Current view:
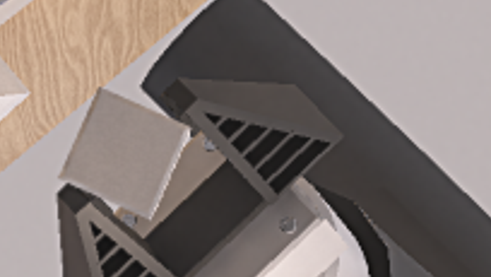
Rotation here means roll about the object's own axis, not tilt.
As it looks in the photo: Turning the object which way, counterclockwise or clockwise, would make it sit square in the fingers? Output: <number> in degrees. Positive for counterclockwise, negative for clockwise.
-23
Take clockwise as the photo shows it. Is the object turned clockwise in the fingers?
no
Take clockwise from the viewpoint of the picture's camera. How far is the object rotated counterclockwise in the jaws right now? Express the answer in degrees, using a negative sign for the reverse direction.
23
